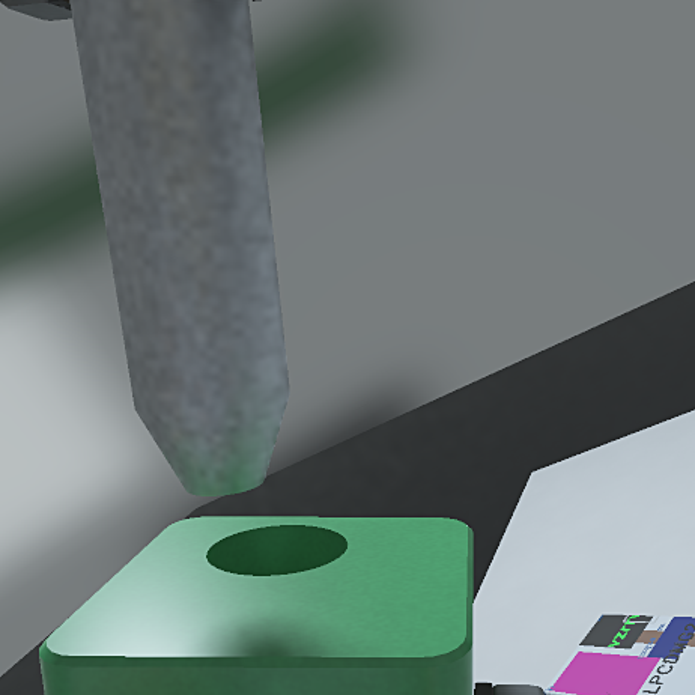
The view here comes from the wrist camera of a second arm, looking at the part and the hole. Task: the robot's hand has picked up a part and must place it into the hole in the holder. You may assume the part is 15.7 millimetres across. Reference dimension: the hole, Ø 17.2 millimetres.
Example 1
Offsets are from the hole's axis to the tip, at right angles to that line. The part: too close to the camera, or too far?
Too close
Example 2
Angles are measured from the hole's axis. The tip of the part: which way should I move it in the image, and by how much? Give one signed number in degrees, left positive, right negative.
3°
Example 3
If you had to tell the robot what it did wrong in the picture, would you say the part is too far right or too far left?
I'd say it's too far left.
